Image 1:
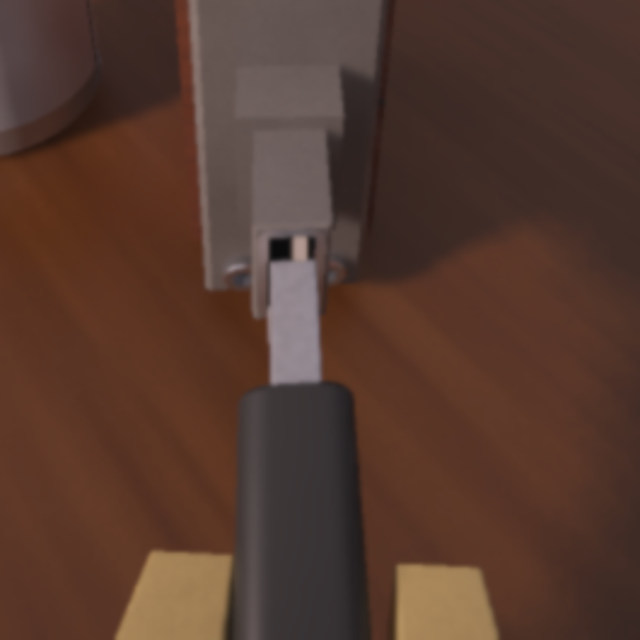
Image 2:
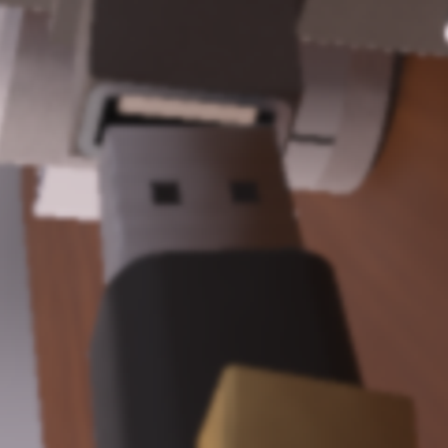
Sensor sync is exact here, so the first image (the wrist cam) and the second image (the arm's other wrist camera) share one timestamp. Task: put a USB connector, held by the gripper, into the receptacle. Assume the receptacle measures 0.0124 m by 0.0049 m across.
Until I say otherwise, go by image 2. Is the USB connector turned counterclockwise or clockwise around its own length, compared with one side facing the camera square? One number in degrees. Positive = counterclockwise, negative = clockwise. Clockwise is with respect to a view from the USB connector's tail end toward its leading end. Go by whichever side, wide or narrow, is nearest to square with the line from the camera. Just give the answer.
-18

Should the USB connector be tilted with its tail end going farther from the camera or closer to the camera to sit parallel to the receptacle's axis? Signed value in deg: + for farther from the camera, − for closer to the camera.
-1

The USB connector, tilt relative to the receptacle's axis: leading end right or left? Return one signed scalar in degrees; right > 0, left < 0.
-7

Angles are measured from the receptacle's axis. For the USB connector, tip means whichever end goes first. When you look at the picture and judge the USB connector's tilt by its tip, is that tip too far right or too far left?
The tip is too far left.

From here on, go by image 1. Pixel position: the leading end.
(291, 289)

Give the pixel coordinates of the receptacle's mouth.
(291, 274)

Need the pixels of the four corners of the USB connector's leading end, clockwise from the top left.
(270, 260), (316, 258), (311, 316), (269, 319)

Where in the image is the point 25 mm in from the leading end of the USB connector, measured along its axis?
(299, 584)

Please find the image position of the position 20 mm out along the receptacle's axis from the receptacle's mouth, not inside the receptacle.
(296, 479)

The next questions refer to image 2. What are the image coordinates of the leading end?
(186, 147)

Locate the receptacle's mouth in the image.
(185, 128)

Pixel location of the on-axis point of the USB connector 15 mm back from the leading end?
(219, 351)

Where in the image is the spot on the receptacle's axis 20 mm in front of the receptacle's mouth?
(189, 405)

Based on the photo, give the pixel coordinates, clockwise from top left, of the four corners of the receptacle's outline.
(104, 93), (279, 110), (263, 162), (92, 146)

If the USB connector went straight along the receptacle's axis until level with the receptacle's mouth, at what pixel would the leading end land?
(186, 127)

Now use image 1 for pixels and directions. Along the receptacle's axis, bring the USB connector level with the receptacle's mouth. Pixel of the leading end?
(291, 275)
